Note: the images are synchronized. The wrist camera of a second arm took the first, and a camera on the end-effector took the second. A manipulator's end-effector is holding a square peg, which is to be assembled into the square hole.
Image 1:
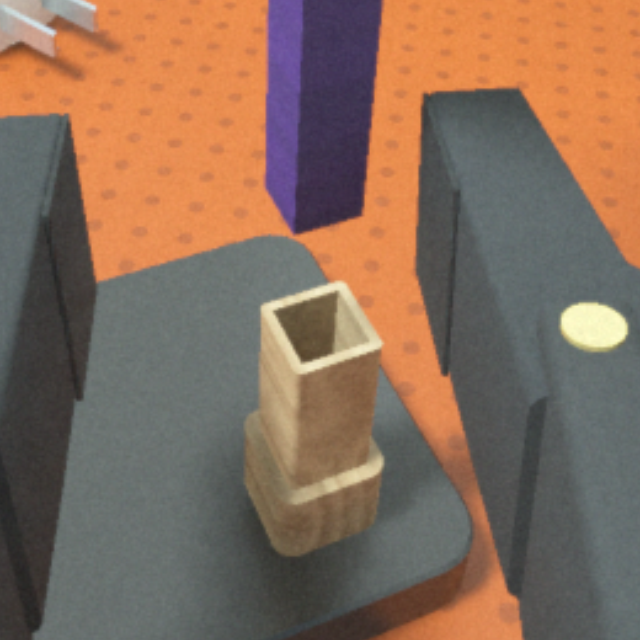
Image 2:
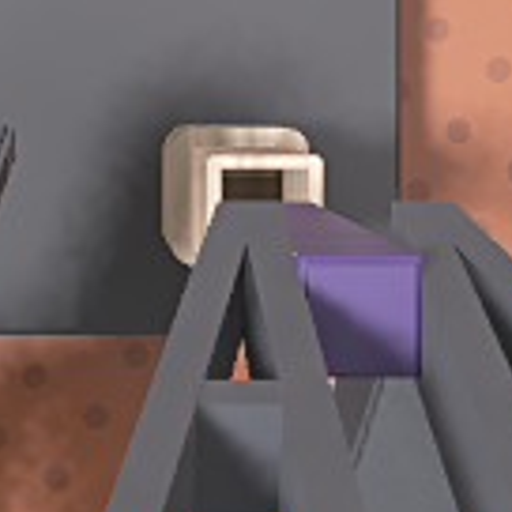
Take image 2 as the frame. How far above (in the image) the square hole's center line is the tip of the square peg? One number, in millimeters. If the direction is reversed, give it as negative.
-1.3

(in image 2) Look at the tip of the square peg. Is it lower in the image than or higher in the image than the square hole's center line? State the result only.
Lower
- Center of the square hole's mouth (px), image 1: (320, 325)
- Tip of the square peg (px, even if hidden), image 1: (313, 205)
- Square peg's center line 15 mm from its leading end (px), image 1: (319, 94)
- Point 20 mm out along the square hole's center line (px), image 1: (328, 206)
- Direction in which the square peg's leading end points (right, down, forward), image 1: [-0.02, 0.77, 0.64]
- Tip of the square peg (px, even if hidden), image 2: (264, 243)
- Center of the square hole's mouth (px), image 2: (264, 212)
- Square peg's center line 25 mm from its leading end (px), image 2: (299, 270)
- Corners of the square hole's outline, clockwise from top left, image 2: (220, 168), (308, 167), (309, 256), (220, 256)
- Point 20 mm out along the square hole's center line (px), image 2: (289, 227)
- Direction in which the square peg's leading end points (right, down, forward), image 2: [0.00, -0.01, 1.00]
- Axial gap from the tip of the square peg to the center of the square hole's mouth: 22.1 mm
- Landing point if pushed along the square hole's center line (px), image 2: (239, 224)
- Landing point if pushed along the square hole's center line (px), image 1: (305, 339)

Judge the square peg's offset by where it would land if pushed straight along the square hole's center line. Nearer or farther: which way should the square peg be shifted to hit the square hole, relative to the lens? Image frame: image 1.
Farther
